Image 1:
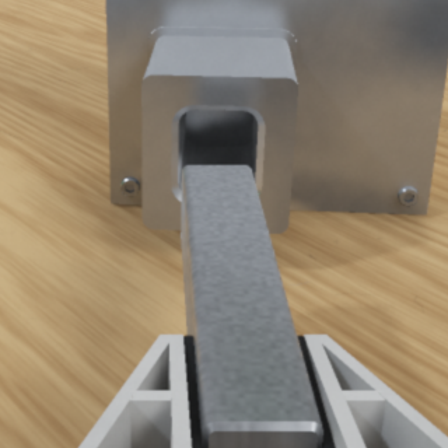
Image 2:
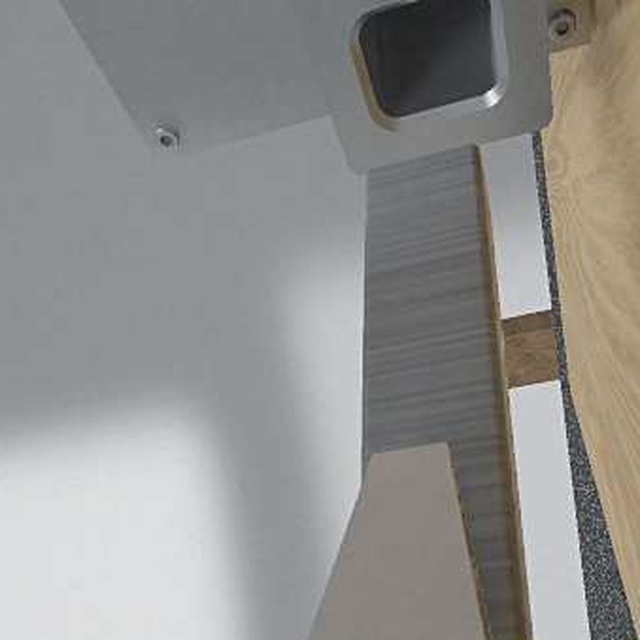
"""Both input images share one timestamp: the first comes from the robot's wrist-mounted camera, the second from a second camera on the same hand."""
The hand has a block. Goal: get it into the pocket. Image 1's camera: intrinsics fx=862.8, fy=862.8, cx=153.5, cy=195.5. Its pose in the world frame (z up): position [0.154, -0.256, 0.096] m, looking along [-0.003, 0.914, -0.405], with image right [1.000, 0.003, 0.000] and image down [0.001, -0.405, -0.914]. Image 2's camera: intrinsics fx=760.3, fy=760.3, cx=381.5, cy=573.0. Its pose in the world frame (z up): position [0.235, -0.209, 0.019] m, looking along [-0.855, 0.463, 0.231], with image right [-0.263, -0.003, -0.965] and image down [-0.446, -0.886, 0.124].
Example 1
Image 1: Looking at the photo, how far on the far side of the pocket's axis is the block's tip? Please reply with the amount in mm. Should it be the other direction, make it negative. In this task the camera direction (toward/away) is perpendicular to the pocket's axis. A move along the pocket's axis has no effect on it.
-1.6

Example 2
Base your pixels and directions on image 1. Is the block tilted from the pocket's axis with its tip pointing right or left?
Left

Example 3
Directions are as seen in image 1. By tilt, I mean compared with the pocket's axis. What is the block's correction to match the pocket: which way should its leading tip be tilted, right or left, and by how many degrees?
Right, 5 degrees

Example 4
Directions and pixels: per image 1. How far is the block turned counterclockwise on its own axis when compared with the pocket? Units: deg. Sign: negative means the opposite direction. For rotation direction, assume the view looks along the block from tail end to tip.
0
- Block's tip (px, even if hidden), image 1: (215, 203)
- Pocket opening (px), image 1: (217, 157)
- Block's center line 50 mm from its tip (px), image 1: (240, 361)
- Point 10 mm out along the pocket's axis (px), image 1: (216, 174)
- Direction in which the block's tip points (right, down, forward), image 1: [0.00, -0.40, 0.92]
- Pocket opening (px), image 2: (431, 62)
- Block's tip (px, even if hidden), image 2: (429, 194)
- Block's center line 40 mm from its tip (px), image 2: (439, 419)
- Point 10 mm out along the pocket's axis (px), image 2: (434, 106)
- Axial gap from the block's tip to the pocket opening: 27.7 mm
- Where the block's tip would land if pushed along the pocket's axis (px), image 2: (420, 64)
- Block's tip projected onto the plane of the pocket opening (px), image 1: (218, 150)

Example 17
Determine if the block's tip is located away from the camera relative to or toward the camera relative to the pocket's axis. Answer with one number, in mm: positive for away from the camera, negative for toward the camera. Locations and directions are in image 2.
+0.1
